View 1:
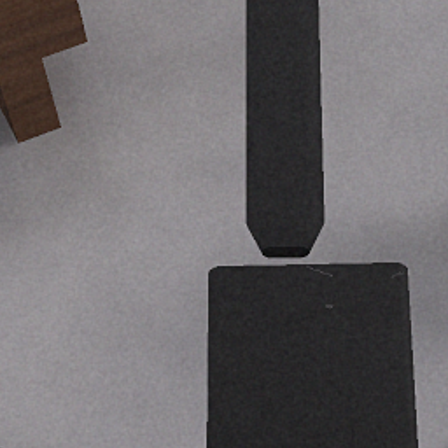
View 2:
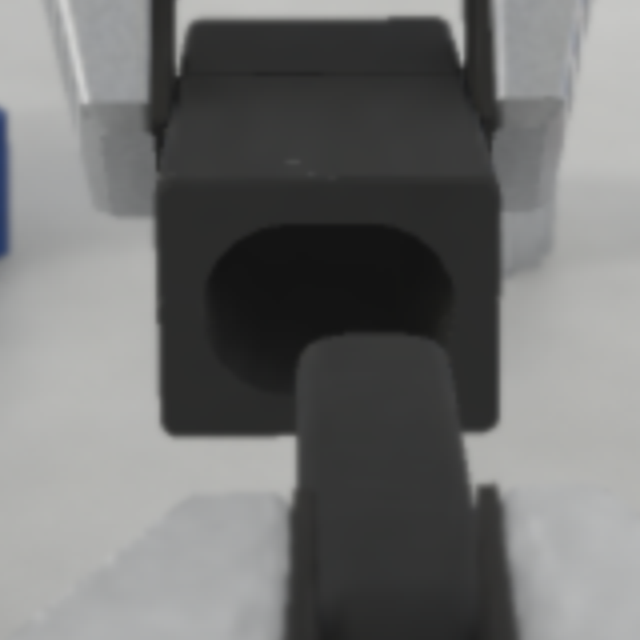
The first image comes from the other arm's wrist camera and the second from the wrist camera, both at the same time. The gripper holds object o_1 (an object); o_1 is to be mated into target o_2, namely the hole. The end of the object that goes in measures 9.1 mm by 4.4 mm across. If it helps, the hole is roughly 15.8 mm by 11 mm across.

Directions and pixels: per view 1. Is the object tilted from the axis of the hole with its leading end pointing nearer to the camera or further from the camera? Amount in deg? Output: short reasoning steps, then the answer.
Leading end at [285, 252]
30 mm back along its center line: [283, 43]
If it were straight, that would be at [282, 44]
The difference has a component of 0.7 px nearer to the camera
At about 5.31 px/mm, that's 0.7 / 5.31 = 0.1 mm
Its back end leans asin(0.1 / 30) = 0° that way
=> 0°

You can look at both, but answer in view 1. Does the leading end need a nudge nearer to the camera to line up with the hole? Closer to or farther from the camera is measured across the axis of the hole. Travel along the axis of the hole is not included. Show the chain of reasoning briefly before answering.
View 1: leading end at [285, 252], hole at [308, 300]
View 2: leading end at [372, 354], hole at [329, 309]
Let g be the gap along the axis, d the offset away from view 1's camera, and s the offset to the right in view 1
s ≈ -2.5 mm
In view 1 it looks 5.6 mm out along the axis: 0.87 g - 0.49 d = 5.6
In view 2 it looks 2.9 mm out along the axis: 0.25 g + 0.97 d - 0.03 s = 2.9
Solving: g = 7.1 mm, d = 1.1 mm
=> yes
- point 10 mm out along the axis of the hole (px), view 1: [306, 224]
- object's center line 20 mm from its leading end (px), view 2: [380, 450]
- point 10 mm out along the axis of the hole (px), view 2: [331, 351]
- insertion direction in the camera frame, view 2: [-0.05, -0.26, 0.96]
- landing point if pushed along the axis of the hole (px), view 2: [369, 325]
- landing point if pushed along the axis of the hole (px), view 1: [286, 305]
